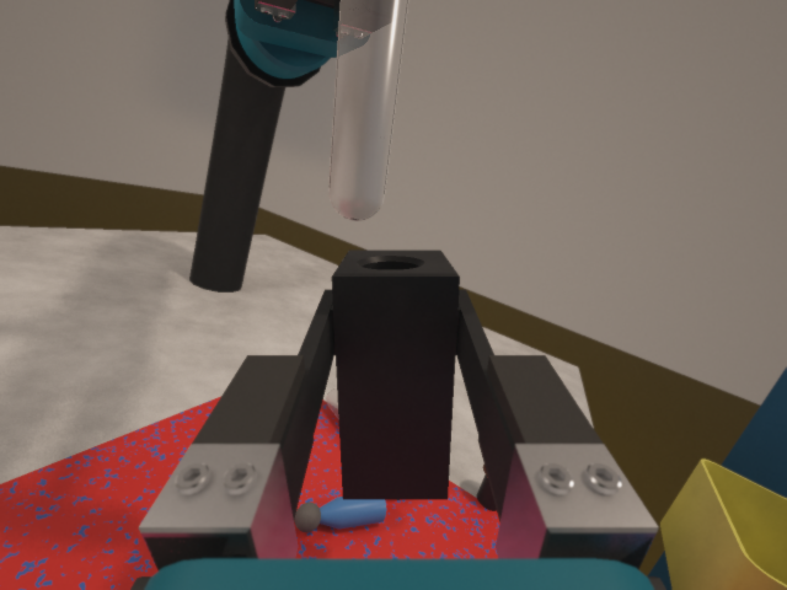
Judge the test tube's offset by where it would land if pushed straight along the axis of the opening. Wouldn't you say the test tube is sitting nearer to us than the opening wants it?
No
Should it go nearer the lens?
Yes
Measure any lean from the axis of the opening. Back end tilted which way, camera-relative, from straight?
Toward the camera.
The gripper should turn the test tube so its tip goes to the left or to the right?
So the tip goes to the right.
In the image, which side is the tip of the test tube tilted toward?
Left
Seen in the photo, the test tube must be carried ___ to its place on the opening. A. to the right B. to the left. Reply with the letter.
A
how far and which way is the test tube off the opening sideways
14.1 mm left
